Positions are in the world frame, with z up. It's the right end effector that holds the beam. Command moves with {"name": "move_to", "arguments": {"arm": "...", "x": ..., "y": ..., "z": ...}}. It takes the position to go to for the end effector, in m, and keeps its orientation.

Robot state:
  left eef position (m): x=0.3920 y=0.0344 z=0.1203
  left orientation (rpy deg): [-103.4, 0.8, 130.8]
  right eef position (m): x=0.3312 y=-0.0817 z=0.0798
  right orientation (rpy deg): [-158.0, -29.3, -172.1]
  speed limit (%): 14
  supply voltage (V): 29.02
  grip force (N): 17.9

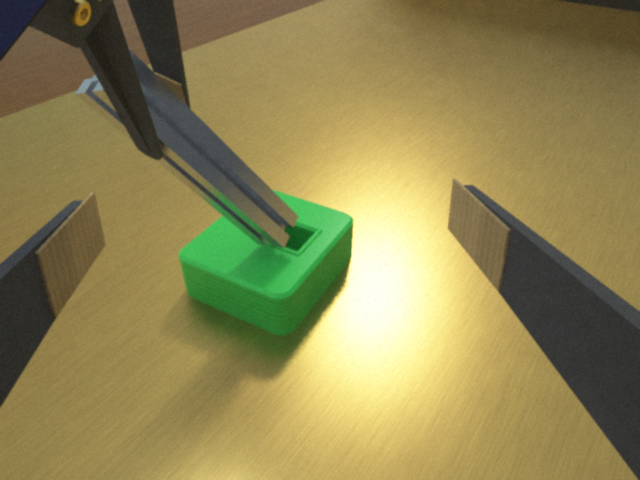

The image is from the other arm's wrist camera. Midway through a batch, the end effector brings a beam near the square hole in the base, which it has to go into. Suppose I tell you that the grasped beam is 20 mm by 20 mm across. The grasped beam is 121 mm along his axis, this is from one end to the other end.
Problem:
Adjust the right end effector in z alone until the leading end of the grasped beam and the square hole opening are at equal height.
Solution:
{"name": "move_to", "arguments": {"arm": "right", "x": 0.3312, "y": -0.0817, "z": 0.0714}}
